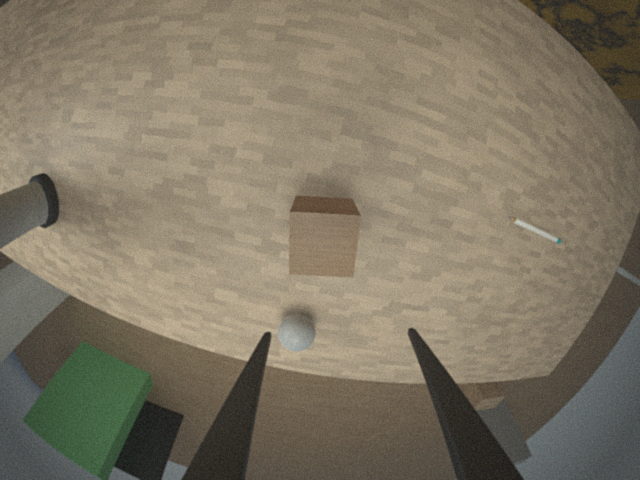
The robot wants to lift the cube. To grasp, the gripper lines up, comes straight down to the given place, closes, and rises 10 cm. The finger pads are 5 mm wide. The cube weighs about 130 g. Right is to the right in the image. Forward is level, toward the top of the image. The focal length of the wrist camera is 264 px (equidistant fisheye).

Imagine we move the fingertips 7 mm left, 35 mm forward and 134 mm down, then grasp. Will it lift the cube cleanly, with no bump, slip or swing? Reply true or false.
false
